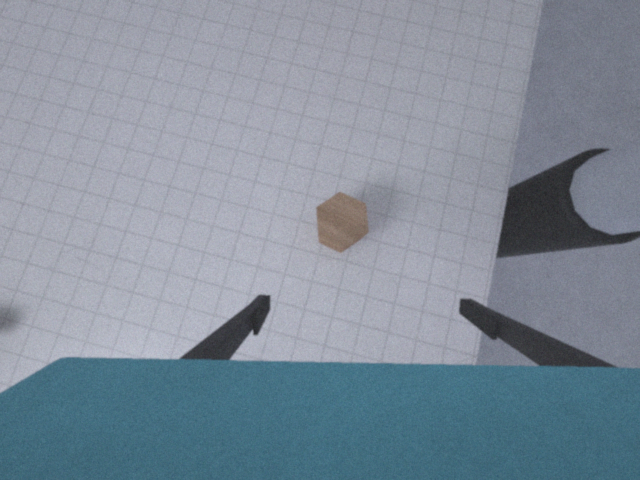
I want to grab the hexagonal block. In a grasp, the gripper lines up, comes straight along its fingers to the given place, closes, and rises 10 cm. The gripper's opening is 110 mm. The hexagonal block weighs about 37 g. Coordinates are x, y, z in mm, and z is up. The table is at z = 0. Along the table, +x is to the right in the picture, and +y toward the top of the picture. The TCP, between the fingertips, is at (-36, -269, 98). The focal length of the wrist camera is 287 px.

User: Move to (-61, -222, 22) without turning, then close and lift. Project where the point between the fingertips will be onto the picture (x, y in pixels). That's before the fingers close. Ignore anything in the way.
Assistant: (321, 242)

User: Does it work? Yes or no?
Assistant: No

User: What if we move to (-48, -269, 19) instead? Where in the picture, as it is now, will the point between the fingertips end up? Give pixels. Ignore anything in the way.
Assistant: (336, 296)

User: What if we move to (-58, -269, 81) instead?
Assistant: (327, 301)

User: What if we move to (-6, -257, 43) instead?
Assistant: (391, 283)

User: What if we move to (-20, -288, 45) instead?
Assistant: (375, 324)

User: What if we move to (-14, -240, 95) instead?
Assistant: (398, 255)

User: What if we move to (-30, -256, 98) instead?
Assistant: (375, 283)

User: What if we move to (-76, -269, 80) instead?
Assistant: (298, 301)
